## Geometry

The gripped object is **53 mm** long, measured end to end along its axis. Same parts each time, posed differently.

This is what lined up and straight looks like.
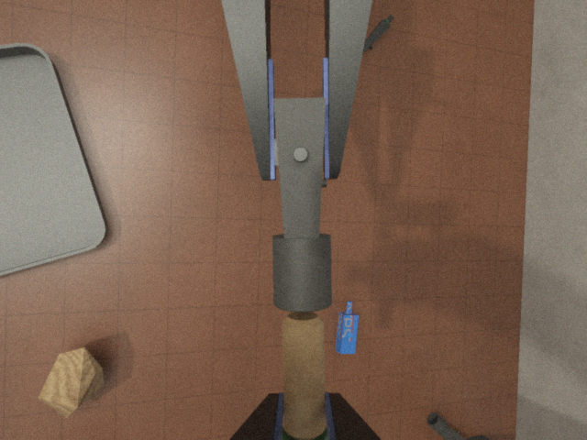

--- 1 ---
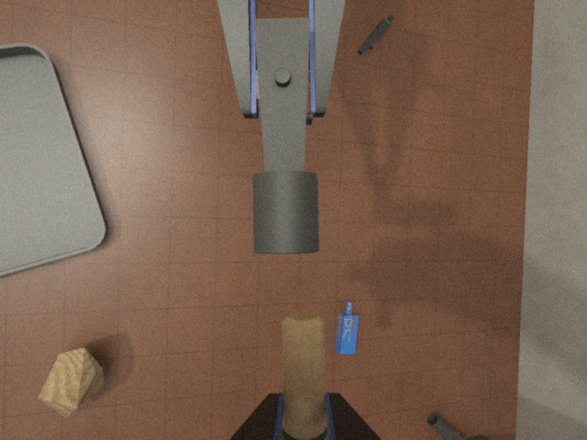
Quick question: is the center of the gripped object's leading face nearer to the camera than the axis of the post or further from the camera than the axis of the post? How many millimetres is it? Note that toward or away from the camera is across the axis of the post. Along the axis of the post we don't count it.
Nearer, 10.7 mm
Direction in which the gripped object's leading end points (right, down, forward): [0.01, 1.00, -0.03]
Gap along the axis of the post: 19.0 mm

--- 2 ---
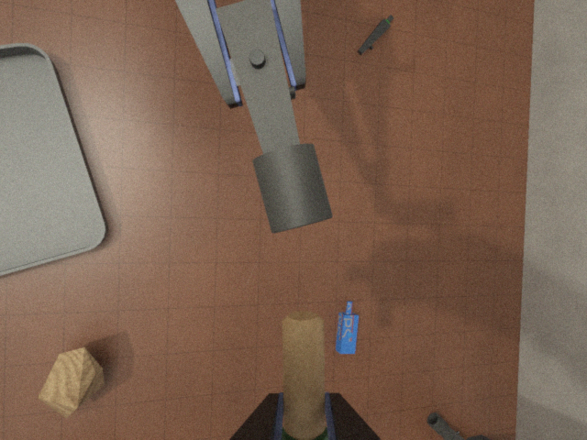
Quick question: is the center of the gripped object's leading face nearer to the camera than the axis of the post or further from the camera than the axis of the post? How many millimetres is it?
Nearer, 7.3 mm
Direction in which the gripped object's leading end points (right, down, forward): [0.26, 0.97, 0.01]
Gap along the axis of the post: 25.2 mm
